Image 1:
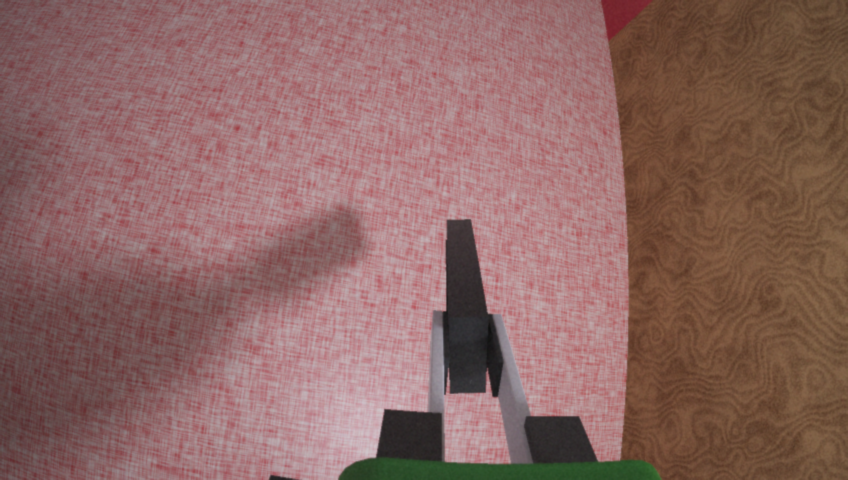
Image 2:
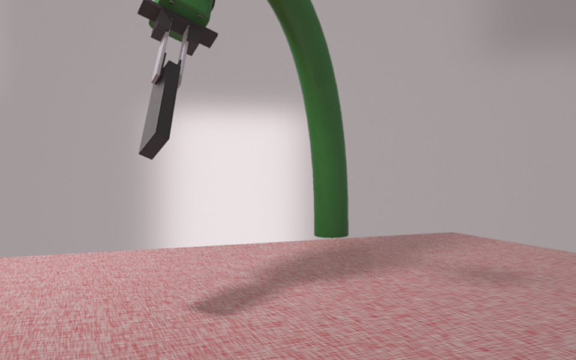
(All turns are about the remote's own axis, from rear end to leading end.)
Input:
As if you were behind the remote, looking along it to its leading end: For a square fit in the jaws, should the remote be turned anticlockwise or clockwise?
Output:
Clockwise
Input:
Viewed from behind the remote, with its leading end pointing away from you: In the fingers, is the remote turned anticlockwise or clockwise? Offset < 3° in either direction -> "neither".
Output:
Anticlockwise
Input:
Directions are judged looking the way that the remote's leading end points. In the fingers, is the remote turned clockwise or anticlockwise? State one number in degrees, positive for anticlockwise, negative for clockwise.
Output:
6
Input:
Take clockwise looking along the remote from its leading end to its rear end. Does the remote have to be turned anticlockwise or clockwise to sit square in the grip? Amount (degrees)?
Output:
6° anticlockwise
